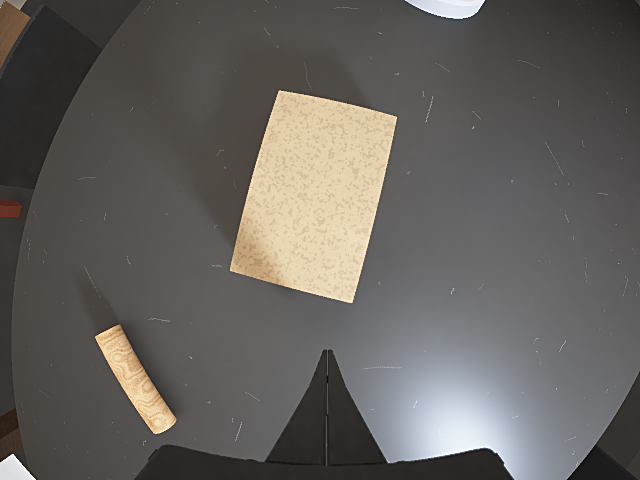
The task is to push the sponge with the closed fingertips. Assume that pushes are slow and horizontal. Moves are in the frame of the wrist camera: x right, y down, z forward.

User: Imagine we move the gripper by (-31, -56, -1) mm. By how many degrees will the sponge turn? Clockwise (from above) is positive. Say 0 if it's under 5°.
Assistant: 13

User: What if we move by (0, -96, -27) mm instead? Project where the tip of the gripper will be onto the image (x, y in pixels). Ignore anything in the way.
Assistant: (329, 170)

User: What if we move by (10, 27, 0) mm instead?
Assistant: (344, 393)

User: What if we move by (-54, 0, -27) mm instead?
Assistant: (220, 370)
